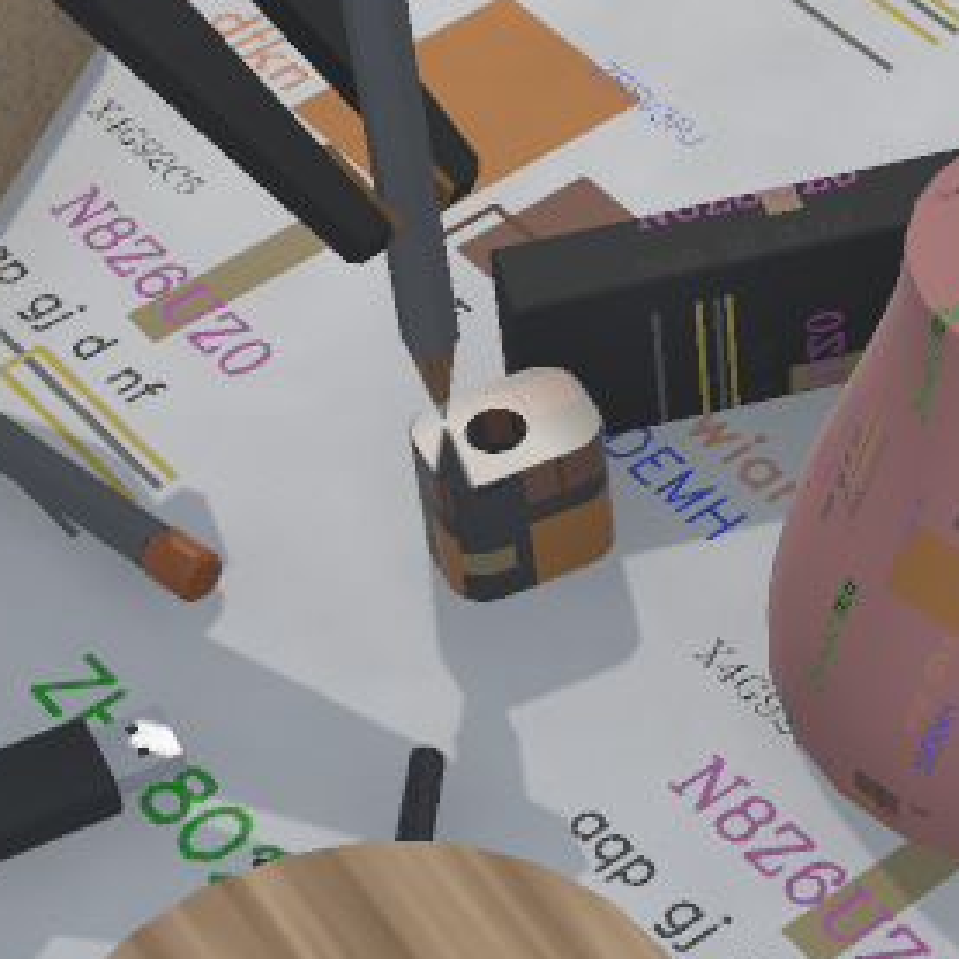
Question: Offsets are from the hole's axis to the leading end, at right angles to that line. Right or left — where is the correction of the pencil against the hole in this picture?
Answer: Right

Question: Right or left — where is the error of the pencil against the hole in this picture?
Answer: Left

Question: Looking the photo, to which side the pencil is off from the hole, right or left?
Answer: Left

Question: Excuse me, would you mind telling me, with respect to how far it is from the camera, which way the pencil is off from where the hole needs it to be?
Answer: Too far from the camera

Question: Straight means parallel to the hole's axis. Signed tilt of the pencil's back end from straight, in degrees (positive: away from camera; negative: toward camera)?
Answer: -4°

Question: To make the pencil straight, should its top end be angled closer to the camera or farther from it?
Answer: It should be angled farther from the camera.
